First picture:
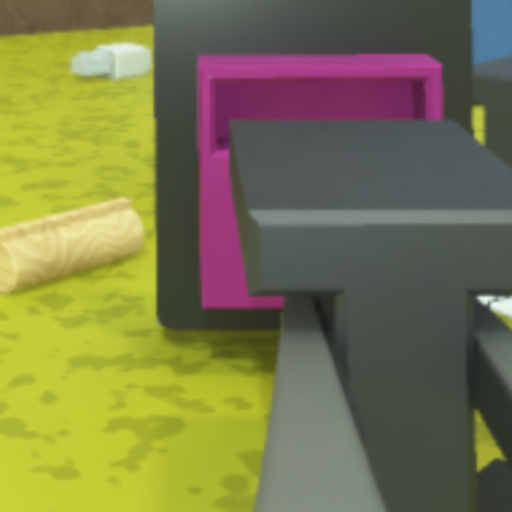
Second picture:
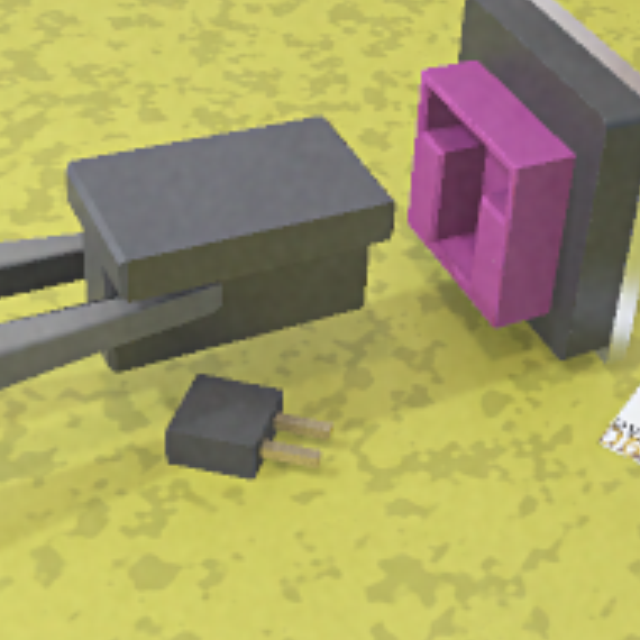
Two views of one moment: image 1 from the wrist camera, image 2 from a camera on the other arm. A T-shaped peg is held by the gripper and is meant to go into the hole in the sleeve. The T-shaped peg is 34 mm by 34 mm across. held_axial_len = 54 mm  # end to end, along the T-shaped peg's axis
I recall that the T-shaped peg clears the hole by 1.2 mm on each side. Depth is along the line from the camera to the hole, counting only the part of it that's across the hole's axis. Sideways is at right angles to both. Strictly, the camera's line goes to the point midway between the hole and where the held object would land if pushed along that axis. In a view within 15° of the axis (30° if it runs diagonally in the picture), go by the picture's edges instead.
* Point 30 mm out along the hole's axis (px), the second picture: (329, 227)
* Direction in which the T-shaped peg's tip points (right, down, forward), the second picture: [0.81, -0.19, 0.55]
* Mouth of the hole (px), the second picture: (456, 198)
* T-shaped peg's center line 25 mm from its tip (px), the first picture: (366, 282)
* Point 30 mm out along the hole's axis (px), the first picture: (346, 238)
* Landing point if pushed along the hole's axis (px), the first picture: (322, 190)
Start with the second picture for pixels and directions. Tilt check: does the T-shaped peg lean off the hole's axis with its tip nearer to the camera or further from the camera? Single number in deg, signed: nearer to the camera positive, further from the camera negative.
0
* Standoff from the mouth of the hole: 23.9 mm
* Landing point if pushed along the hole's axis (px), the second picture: (456, 200)
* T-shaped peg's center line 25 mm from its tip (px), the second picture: (242, 249)
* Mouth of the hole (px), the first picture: (321, 187)
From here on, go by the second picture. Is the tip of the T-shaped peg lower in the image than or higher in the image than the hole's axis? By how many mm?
0.4 mm lower
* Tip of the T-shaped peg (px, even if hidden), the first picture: (340, 229)
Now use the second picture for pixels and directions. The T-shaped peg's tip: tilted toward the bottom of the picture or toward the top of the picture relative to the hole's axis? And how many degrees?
0°
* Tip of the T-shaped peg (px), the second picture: (356, 223)
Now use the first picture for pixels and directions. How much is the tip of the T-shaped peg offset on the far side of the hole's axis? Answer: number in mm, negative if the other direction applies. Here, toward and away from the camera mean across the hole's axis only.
0.4
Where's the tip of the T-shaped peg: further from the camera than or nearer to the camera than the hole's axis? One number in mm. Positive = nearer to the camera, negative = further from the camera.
-0.4
